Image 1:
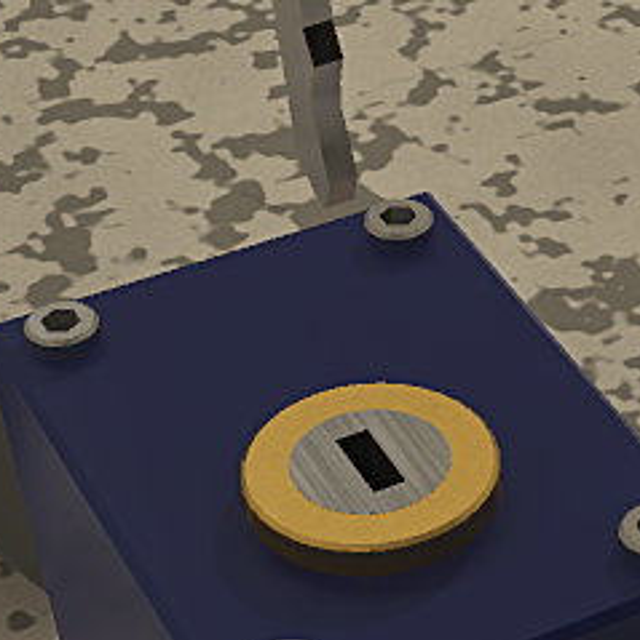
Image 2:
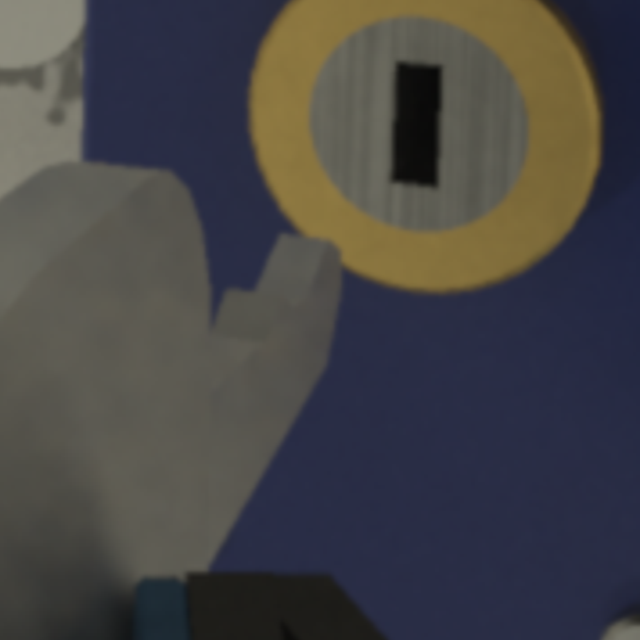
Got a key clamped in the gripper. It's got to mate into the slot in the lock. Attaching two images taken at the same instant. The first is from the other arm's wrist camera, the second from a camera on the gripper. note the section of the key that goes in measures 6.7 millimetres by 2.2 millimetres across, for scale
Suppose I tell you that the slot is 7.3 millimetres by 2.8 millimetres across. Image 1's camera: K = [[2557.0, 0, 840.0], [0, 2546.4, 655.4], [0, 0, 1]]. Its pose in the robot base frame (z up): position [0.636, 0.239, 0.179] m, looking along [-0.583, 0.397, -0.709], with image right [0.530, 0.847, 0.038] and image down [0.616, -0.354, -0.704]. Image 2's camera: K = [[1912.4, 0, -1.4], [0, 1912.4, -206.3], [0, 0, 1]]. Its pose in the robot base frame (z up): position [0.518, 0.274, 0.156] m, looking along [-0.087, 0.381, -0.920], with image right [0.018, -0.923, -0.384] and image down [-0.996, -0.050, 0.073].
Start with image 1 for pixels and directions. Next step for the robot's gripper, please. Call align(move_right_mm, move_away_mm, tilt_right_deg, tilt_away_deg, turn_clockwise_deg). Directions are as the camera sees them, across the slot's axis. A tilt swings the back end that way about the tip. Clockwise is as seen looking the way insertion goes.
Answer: align(0.3, -1.0, 1, 2, 1)
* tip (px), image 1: (334, 196)
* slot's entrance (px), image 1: (370, 461)
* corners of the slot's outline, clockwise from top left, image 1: (335, 440), (367, 429), (406, 481), (373, 493)
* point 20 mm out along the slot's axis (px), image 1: (345, 255)
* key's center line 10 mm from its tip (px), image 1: (316, 80)
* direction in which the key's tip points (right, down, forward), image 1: [-0.02, 0.68, 0.73]
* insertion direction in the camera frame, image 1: [-0.04, 0.70, 0.71]
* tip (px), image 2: (317, 268)
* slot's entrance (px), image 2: (416, 124)
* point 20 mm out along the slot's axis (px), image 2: (341, 220)
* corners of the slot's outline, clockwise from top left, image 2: (395, 60), (443, 65), (438, 188), (390, 182)
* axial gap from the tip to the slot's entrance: 24.6 mm
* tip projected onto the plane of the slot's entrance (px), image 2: (414, 141)
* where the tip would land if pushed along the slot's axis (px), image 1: (365, 453)
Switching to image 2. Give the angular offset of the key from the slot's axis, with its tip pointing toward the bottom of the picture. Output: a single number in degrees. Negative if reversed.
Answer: 1
